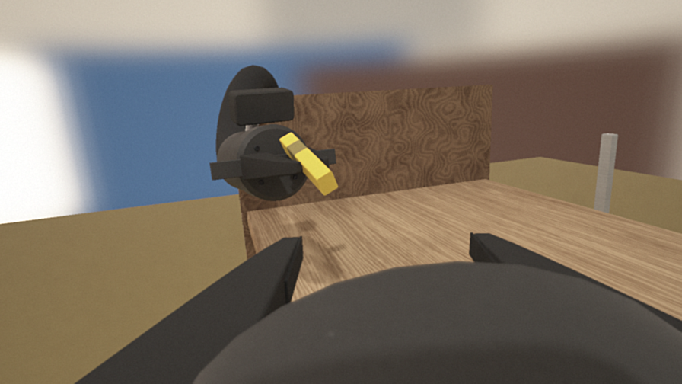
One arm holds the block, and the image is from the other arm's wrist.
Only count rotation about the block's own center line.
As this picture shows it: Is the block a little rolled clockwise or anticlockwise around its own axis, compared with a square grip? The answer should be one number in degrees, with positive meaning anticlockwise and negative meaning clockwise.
26
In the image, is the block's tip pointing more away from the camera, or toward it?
toward
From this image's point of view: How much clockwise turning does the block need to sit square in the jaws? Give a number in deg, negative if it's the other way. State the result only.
26
